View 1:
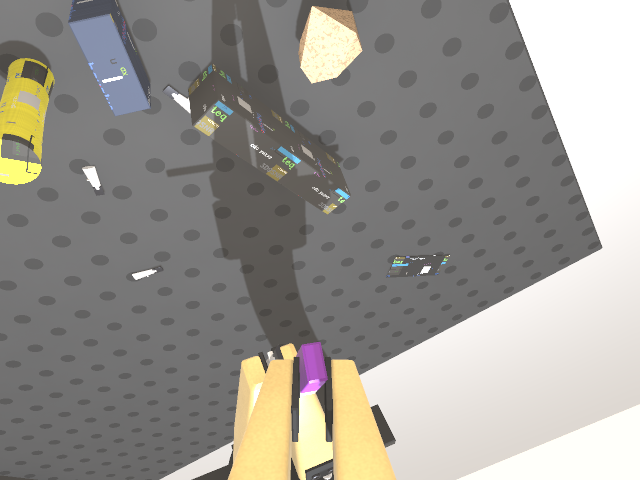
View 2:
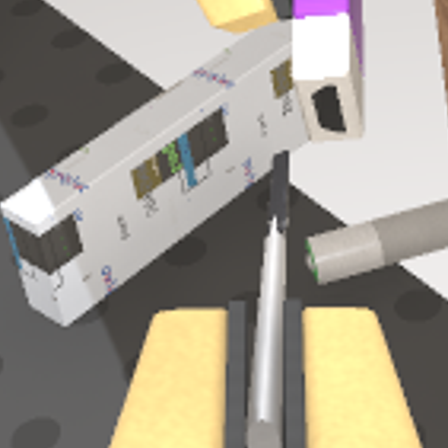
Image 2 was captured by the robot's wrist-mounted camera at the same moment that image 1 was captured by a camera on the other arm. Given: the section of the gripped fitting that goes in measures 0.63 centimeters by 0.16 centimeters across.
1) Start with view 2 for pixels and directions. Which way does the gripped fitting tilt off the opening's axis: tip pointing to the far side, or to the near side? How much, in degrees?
0°
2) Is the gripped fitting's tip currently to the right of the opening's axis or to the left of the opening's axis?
Left
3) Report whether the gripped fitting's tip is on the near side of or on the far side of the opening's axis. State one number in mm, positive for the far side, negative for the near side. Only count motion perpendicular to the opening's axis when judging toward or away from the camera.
+8.7
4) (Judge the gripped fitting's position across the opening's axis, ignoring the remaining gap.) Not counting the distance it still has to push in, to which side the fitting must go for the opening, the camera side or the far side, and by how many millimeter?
To the camera side, 8.7 mm.
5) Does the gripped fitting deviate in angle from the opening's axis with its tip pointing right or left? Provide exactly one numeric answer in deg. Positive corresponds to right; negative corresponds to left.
+1
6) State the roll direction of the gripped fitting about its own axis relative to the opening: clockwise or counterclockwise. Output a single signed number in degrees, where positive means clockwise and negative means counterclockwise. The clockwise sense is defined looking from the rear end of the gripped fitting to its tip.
+10
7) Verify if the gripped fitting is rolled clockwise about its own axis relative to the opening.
Yes
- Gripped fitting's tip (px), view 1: (279, 355)
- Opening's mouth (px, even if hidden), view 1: (303, 378)
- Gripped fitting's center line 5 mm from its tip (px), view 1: (278, 358)
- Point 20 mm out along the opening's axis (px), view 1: (295, 388)
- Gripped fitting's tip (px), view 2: (280, 168)
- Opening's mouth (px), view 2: (328, 110)
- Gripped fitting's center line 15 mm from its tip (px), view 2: (271, 313)
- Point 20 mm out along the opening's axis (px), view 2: (326, 311)
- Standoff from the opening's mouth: 0.2 mm
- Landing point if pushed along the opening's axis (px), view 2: (280, 167)
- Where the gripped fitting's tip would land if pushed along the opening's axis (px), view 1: (279, 354)
